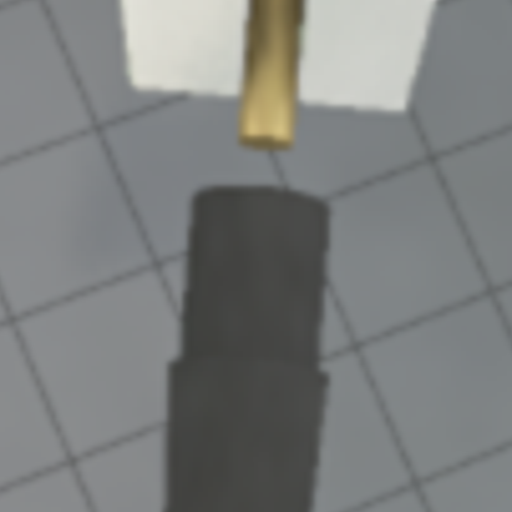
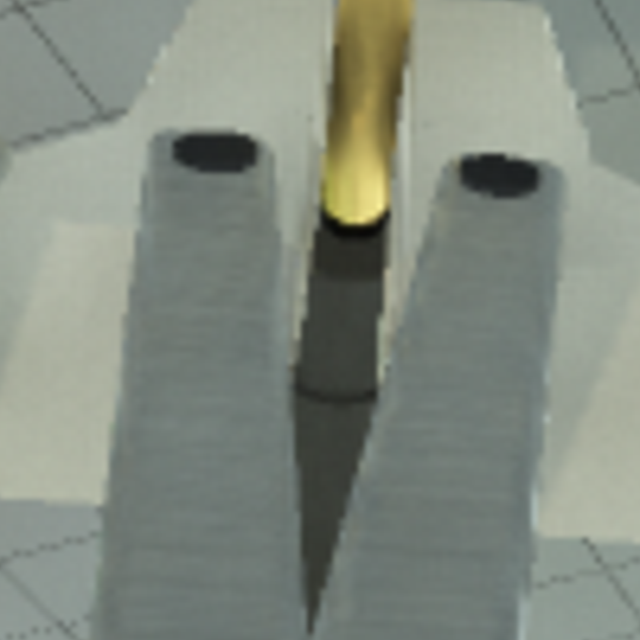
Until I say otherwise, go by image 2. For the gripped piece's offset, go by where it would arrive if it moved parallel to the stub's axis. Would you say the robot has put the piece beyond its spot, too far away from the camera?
Yes
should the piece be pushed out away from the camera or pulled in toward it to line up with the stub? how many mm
pulled in toward the camera, 2 mm
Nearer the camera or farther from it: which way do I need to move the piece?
Nearer the camera.
